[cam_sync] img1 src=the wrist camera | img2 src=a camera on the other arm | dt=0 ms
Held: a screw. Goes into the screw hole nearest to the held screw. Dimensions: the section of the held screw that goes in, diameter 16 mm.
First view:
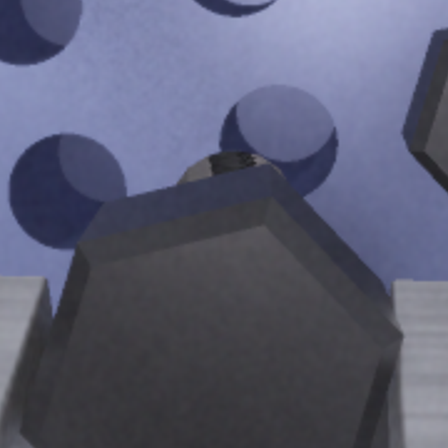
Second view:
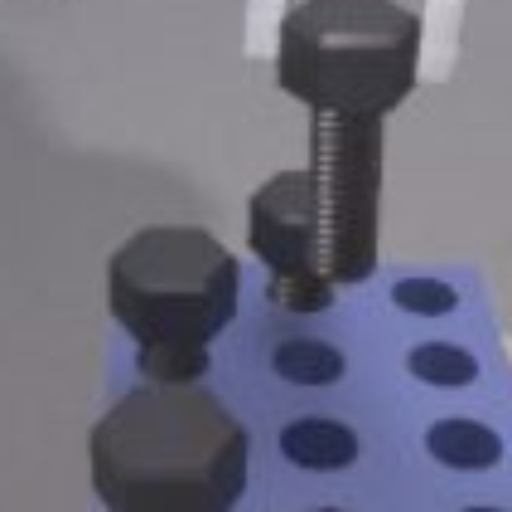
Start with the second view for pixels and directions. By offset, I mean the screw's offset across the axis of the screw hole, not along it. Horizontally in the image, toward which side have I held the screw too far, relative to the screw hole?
The right.

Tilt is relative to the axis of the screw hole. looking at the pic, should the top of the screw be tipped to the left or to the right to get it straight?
right

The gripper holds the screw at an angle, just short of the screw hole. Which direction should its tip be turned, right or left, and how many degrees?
Left, 4 degrees

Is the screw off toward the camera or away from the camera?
away from the camera
